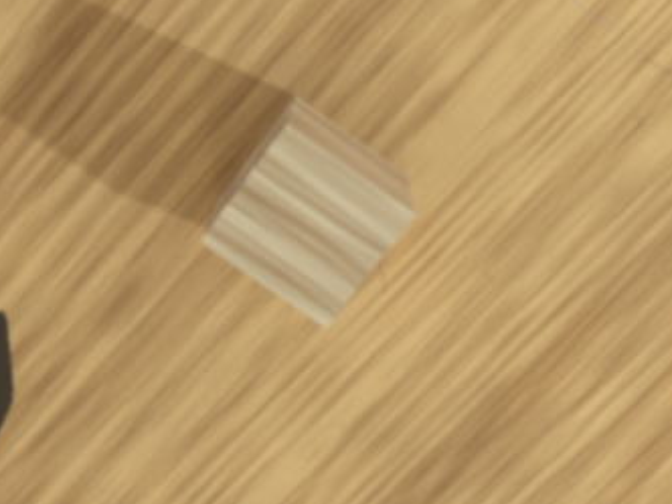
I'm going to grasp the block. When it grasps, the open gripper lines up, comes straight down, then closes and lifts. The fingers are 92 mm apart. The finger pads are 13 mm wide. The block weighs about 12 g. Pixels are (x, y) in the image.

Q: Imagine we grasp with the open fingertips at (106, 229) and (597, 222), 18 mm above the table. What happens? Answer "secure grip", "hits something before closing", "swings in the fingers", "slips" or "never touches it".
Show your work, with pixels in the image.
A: Way in: clear.
The fingers overlap it by 9 mm from their tips.
Width at the pads: 38 mm
Once gripped, the pads press on it head-on.
Weight: about 12 g
Center of mass: (310, 206), 2 mm horizontally from the middle of where it's gripped
The pads can hold that.
Answer: secure grip
